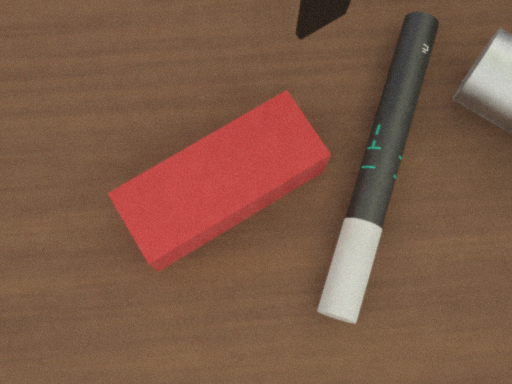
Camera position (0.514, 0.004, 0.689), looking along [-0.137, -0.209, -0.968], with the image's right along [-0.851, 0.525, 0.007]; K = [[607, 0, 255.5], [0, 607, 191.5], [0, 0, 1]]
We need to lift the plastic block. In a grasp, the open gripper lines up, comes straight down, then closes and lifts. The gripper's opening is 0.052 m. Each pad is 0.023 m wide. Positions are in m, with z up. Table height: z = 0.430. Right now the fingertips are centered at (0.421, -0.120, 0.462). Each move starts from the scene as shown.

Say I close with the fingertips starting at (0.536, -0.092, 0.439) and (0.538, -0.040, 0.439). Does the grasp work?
Yes.

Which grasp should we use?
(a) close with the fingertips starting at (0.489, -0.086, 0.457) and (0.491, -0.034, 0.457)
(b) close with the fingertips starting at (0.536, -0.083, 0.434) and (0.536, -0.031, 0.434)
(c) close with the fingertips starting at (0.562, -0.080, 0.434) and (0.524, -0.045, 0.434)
(b)

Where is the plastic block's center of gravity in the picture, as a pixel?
(221, 181)

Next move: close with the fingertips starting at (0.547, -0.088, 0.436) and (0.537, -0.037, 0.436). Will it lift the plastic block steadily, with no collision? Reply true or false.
false
